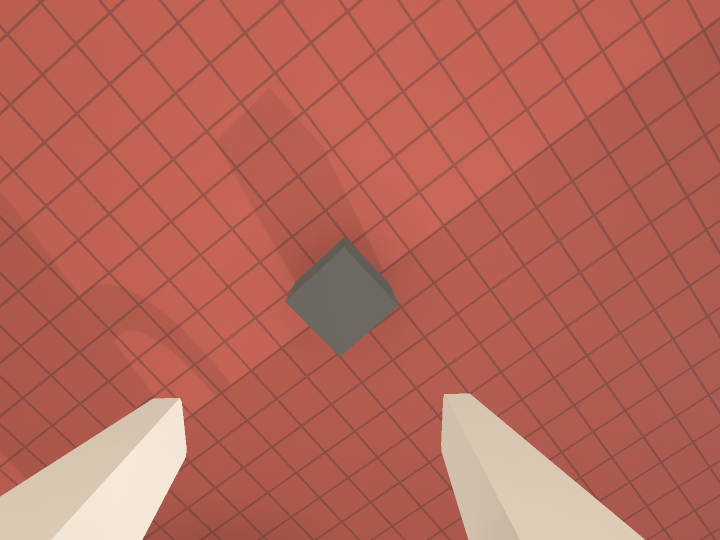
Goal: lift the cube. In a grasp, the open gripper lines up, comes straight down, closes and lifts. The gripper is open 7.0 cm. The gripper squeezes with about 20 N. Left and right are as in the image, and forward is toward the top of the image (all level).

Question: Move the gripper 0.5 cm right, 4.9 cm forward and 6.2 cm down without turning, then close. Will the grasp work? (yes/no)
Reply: no
